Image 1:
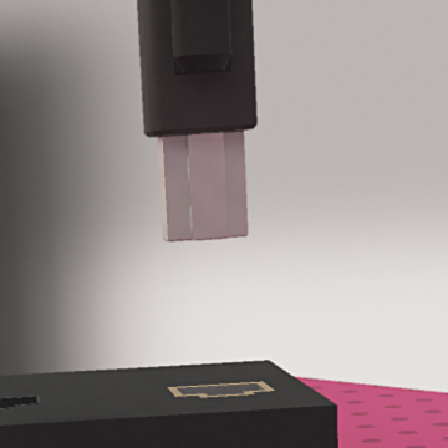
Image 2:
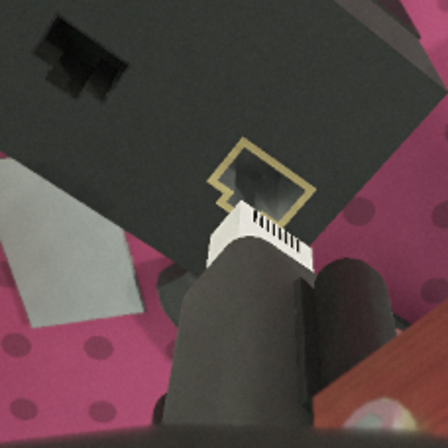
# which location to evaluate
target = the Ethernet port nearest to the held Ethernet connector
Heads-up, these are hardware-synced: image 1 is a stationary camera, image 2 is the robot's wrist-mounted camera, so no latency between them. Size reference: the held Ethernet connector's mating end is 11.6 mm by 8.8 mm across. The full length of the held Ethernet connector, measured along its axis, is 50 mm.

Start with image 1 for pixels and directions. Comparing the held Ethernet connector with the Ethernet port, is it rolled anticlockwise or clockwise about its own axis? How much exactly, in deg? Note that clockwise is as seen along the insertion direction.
0°

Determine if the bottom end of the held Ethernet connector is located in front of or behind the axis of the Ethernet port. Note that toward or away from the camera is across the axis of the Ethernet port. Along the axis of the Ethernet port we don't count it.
behind

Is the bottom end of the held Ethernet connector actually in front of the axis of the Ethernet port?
no

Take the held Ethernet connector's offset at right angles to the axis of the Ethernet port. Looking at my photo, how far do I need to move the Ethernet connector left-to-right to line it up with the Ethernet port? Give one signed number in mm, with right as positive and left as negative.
+1.5 mm

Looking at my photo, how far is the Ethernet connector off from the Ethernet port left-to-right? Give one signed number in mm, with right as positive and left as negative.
-1.5 mm
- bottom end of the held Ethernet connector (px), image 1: (205, 238)
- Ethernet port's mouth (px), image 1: (220, 389)
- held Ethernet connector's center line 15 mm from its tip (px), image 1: (199, 133)
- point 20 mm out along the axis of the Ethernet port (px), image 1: (215, 252)
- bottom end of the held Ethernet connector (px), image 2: (261, 241)
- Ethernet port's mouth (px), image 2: (261, 185)
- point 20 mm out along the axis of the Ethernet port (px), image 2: (261, 247)
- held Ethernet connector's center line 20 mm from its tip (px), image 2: (259, 325)
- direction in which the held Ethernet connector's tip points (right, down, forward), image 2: [0.00, -0.47, 0.88]
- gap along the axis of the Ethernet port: 22.0 mm
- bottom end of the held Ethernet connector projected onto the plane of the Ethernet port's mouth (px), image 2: (261, 173)
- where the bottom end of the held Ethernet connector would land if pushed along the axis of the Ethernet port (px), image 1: (210, 388)

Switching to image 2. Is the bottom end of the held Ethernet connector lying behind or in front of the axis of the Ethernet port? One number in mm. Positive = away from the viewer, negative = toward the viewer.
-2.1

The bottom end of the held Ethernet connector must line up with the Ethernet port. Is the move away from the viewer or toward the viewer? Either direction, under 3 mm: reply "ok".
ok
